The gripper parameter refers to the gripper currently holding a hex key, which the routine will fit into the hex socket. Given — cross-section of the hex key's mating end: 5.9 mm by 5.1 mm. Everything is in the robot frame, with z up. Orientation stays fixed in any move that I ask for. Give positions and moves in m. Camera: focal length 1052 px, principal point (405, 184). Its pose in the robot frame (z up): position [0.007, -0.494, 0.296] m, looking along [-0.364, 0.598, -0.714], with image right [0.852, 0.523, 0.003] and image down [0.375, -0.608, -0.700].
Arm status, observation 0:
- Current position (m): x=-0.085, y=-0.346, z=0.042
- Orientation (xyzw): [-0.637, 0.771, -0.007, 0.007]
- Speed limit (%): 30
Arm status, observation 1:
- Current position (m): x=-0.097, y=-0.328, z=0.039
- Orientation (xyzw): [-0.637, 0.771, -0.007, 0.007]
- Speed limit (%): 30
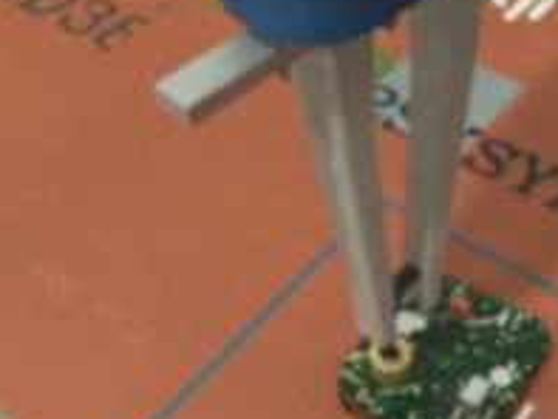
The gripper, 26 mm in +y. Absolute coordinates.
x=-0.097, y=-0.302, z=0.039
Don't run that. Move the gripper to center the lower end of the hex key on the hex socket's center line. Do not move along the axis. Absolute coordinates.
x=-0.096, y=-0.326, z=0.039
